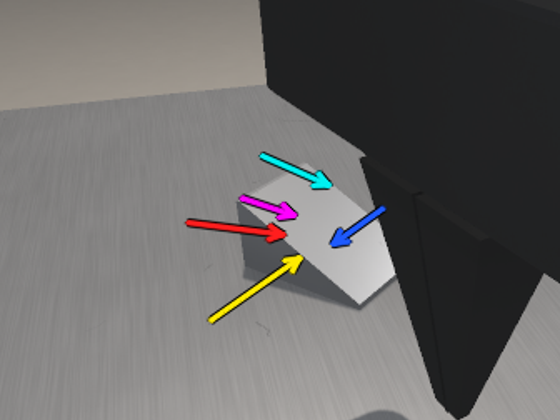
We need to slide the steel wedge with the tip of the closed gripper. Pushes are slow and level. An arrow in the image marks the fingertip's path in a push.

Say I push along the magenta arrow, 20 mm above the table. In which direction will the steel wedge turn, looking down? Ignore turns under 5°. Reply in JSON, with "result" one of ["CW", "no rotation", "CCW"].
{"result": "no rotation"}
